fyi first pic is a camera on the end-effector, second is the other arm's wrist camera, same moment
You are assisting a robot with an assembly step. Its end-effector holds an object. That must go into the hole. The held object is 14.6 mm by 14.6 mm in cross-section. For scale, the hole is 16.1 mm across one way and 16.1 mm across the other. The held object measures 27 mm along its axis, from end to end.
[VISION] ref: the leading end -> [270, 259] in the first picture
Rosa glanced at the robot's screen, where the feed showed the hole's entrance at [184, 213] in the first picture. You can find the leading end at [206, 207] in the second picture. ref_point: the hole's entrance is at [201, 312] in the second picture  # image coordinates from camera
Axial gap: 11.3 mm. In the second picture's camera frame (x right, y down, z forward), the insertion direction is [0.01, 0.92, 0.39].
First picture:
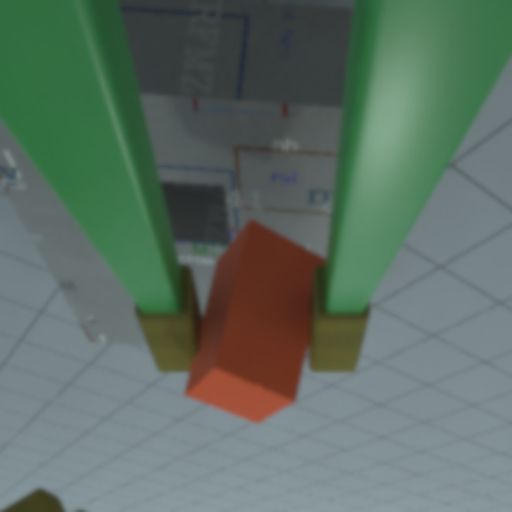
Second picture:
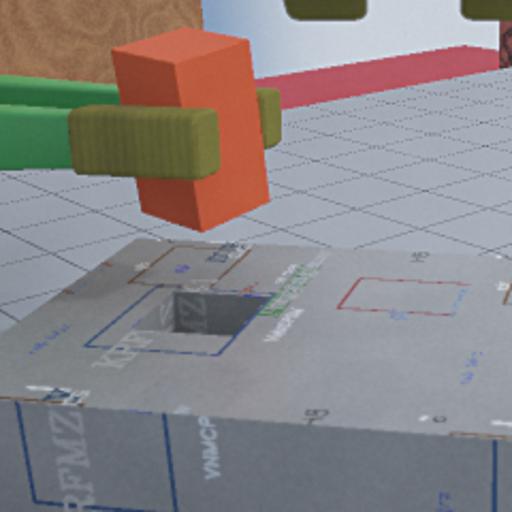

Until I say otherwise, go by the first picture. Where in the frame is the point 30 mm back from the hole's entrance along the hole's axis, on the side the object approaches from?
[167, 363]
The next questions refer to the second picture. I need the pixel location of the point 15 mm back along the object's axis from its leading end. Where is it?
[192, 118]
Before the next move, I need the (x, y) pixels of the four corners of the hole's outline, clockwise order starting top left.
[128, 329], [173, 291], [269, 296], [232, 336]
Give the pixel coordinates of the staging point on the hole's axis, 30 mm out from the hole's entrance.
[180, 115]
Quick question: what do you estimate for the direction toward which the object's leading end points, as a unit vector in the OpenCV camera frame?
[0.04, 0.87, 0.49]
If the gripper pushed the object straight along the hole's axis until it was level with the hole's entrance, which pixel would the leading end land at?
[212, 273]
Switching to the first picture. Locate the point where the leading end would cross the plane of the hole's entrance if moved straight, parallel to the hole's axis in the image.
[275, 202]
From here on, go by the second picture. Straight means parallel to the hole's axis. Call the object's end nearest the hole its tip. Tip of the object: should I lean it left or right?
Left.
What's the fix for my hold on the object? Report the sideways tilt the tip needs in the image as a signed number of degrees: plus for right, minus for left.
-3°
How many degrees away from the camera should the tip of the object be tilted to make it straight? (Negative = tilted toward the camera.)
-6°
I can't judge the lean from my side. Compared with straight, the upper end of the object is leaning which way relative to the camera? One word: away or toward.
toward
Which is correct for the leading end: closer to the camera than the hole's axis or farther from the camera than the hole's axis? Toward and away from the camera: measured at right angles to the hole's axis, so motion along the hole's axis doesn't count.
farther
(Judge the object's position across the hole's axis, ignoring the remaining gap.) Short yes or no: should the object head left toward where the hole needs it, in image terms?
Yes
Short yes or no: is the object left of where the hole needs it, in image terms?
No
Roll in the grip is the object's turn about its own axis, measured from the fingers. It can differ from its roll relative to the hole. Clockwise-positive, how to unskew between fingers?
-28°
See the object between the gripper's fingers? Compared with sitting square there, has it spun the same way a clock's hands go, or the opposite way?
It has spun the same way as a clock's hands, by 28°.
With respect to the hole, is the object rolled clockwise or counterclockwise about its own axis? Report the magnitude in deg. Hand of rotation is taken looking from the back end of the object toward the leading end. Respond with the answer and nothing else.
28 deg clockwise
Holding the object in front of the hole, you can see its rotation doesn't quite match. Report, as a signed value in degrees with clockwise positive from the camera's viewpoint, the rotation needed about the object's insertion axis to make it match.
-28 degrees
